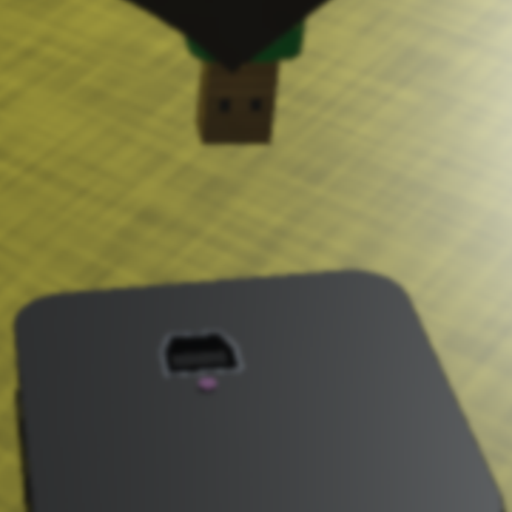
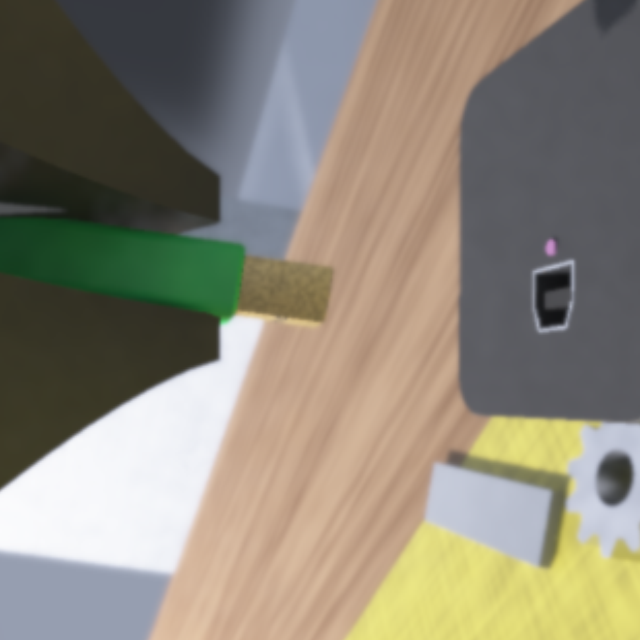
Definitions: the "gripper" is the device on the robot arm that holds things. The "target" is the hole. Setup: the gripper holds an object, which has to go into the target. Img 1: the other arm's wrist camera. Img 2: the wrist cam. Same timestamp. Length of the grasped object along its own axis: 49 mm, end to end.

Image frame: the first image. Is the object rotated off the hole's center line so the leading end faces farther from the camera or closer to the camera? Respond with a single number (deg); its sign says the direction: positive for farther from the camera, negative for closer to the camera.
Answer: 7
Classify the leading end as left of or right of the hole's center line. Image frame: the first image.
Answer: right
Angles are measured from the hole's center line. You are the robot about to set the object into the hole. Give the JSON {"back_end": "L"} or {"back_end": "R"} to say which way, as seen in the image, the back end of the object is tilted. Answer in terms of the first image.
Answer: {"back_end": "R"}
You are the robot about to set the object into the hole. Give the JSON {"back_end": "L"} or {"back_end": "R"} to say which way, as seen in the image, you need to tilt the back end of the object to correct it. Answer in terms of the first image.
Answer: {"back_end": "L"}
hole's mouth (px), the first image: (199, 353)
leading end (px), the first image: (230, 128)
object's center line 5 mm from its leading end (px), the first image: (234, 91)
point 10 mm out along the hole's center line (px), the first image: (195, 280)
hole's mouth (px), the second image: (552, 298)
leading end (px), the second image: (324, 298)
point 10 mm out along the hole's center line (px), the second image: (480, 297)
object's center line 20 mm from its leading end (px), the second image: (178, 278)
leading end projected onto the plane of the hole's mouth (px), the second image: (532, 300)
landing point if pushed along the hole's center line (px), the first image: (239, 350)
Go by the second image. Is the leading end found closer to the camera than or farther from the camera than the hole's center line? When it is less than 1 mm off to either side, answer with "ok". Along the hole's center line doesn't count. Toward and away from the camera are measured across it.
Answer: farther
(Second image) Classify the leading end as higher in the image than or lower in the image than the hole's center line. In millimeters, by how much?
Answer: 0 mm
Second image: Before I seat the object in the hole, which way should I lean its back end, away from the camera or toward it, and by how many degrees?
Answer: Toward the camera, by 7 degrees.
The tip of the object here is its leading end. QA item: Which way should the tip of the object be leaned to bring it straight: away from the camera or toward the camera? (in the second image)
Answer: The tip should be leaned 7° away from the camera.
